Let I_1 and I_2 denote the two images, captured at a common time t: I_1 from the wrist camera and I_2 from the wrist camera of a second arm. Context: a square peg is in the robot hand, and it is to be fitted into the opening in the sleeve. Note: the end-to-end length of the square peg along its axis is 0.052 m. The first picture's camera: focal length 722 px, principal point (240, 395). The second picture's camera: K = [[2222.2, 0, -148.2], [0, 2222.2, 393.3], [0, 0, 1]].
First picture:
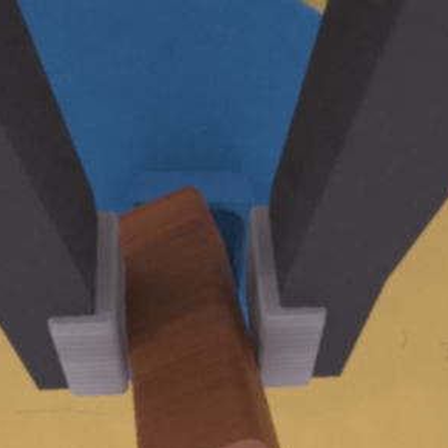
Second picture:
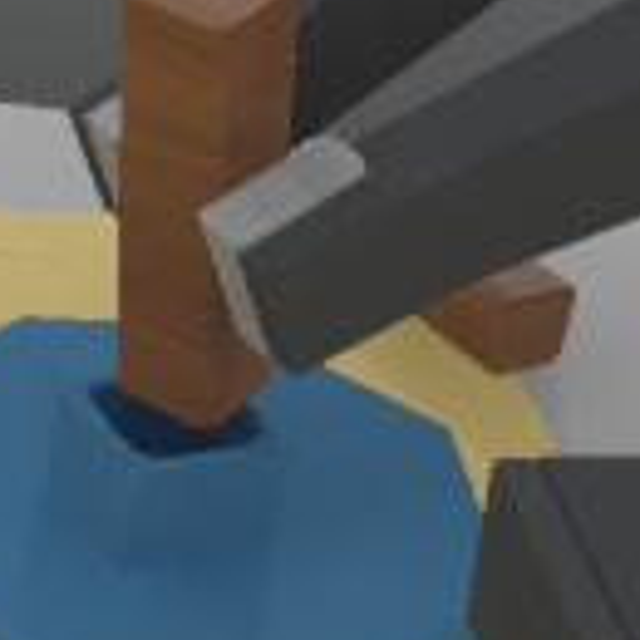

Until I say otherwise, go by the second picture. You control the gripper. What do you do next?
Swing the square peg's tail end 6° right and 9° away from the camera, pivoting on its leading end. Roll it 24° clockwise, as seen from its tail end. Move the square peg 2 mm left and 5 mm toward the camera. Then guide it straight in.
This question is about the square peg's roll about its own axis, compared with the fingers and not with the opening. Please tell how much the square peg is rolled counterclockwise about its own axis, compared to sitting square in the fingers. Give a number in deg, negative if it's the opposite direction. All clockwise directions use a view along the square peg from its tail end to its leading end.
21
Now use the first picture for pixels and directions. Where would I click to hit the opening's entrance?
(193, 257)
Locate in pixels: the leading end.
(172, 235)
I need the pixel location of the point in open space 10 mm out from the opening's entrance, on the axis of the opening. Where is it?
(196, 284)
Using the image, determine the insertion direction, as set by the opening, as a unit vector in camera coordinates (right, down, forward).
[-0.10, -0.57, 0.82]
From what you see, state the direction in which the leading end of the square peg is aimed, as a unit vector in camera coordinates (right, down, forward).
[-0.17, -0.69, 0.70]
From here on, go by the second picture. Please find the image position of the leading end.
(195, 378)
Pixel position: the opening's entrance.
(173, 411)
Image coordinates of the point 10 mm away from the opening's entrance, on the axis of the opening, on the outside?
(186, 337)
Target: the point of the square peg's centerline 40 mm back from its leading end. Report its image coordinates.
(206, 83)
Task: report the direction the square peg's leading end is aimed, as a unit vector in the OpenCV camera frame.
[0.07, 0.76, 0.64]
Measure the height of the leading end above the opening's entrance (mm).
2 mm
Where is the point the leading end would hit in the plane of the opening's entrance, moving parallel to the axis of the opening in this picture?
(193, 390)
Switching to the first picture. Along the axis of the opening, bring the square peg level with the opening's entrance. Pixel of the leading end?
(172, 231)
